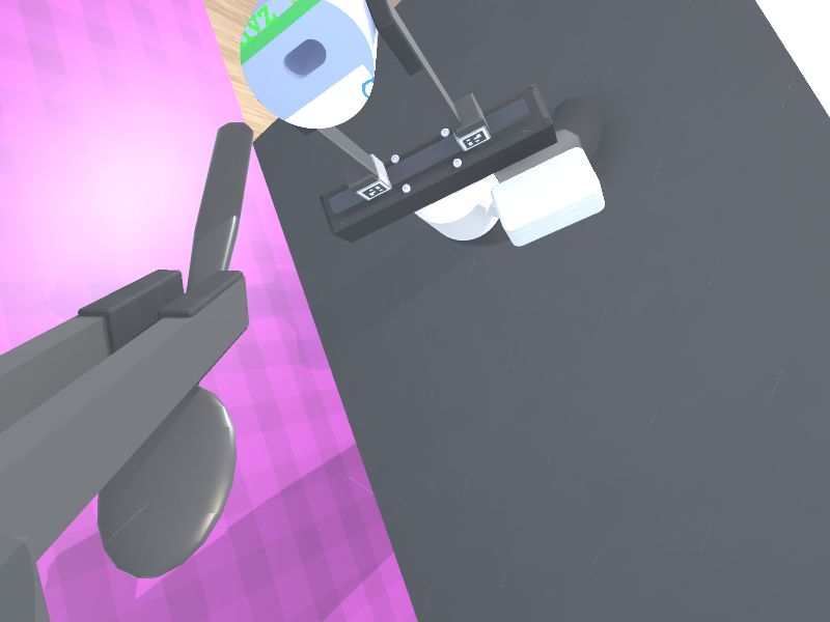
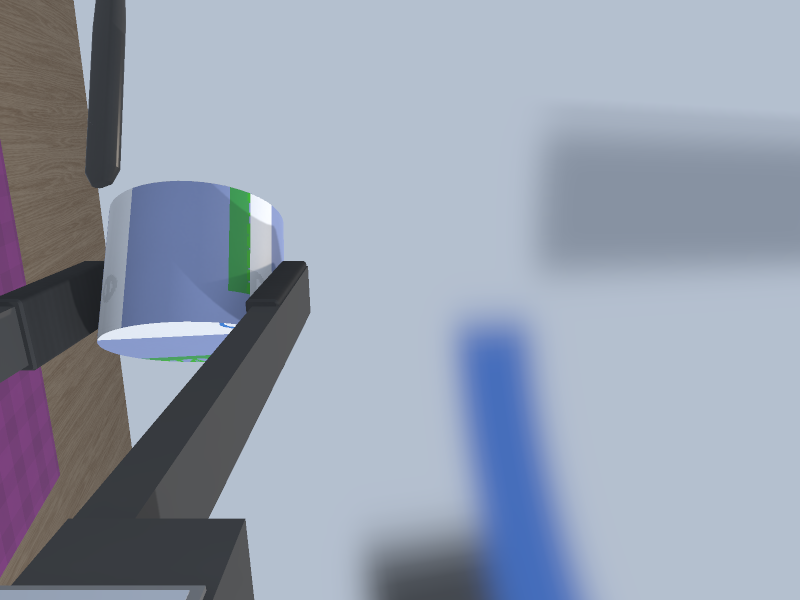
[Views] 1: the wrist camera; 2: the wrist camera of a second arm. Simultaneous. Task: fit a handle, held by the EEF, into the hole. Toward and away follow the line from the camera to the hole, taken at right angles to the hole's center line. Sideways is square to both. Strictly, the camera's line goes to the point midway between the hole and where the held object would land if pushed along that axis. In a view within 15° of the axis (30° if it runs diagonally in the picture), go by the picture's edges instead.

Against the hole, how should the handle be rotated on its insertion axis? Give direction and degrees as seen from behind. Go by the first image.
Anticlockwise 35°

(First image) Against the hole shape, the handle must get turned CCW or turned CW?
CCW

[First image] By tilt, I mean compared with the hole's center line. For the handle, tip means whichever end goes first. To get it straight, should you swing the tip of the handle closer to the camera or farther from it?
farther

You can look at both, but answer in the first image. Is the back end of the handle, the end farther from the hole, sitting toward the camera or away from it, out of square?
Away from it

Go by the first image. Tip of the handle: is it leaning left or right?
Left.

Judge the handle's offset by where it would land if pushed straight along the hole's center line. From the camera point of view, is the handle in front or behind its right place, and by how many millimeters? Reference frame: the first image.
Behind, 27 mm

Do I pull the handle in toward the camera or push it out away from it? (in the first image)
Pull it in toward the camera, 27 mm.

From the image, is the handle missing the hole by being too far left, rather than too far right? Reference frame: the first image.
Yes
